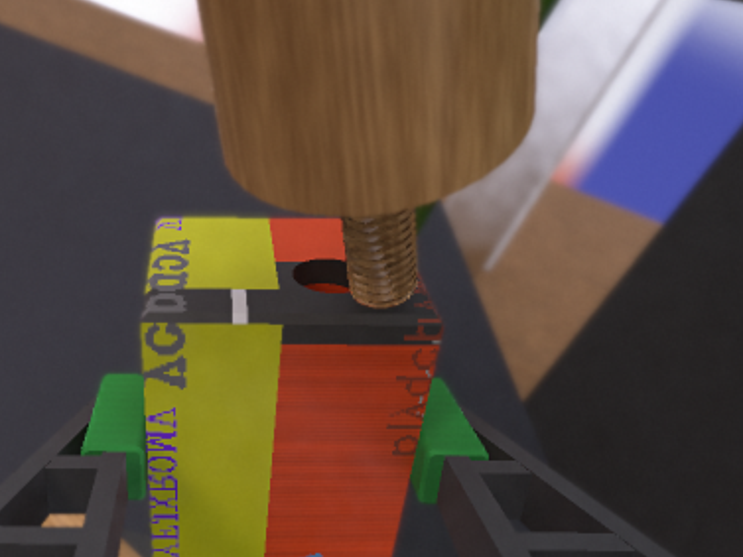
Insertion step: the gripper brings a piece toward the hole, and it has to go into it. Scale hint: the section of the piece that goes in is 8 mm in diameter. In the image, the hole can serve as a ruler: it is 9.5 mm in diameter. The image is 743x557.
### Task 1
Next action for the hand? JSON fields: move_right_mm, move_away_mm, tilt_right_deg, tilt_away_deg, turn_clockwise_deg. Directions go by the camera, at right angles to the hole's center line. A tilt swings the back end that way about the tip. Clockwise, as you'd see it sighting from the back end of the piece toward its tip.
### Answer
{"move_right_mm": -6.5, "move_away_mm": 4.0, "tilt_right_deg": 10, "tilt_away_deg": 18, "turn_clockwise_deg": 0}
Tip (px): (383, 285)
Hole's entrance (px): (330, 275)
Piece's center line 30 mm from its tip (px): (364, 40)
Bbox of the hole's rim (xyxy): [292, 258, 368, 293]
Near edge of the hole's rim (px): (326, 292)
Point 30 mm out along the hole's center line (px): (361, 8)
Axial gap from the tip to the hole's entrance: 1.4 mm
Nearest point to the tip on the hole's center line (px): (331, 265)
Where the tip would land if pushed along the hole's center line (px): (381, 296)
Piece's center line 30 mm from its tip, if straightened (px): (430, 2)
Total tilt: 20.3 degrees
